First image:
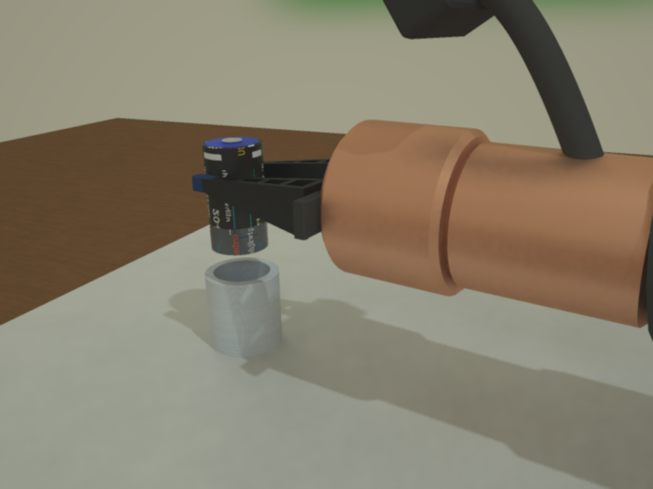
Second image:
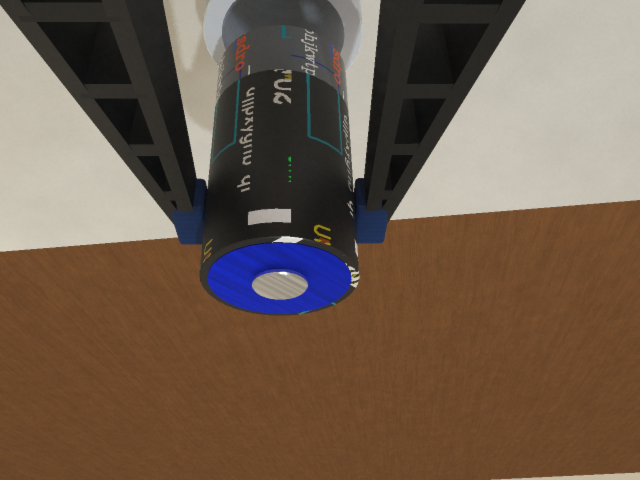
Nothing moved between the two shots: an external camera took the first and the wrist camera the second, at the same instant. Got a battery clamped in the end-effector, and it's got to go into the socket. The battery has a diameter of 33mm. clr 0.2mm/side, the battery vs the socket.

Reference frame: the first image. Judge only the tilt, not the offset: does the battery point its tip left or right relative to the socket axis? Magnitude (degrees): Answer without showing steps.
0°
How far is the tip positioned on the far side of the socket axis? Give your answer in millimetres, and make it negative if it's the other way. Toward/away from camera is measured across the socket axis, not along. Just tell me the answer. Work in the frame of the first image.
0.0
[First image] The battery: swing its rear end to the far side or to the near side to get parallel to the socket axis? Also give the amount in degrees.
0°
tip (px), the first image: (240, 245)
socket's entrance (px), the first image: (241, 270)
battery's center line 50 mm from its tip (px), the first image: (233, 161)
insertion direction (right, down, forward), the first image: [0.02, 0.94, 0.34]
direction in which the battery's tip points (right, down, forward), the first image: [0.03, 0.94, 0.34]
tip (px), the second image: (282, 76)
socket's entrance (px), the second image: (283, 37)
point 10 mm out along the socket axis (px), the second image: (283, 62)
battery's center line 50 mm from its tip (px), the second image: (280, 237)
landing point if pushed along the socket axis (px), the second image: (283, 37)
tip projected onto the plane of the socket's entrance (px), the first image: (241, 270)
